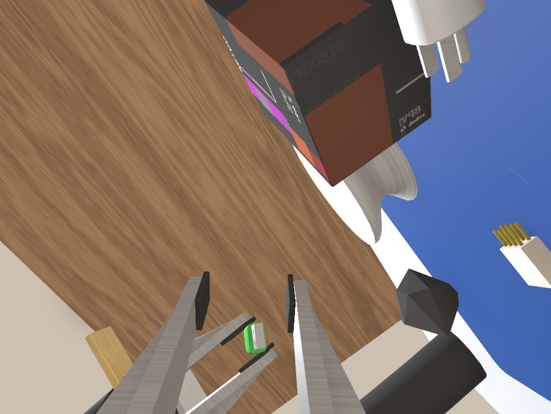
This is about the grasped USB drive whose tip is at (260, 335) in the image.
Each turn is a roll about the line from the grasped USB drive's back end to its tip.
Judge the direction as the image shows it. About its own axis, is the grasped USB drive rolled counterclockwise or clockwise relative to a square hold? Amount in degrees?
Clockwise, 29°
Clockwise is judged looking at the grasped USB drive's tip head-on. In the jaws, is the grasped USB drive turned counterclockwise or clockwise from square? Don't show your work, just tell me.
Clockwise
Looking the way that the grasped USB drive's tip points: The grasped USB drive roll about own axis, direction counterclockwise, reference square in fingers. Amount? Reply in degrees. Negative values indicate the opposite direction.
29
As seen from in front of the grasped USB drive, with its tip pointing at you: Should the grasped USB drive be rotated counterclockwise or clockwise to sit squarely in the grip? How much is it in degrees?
Counterclockwise, 29°
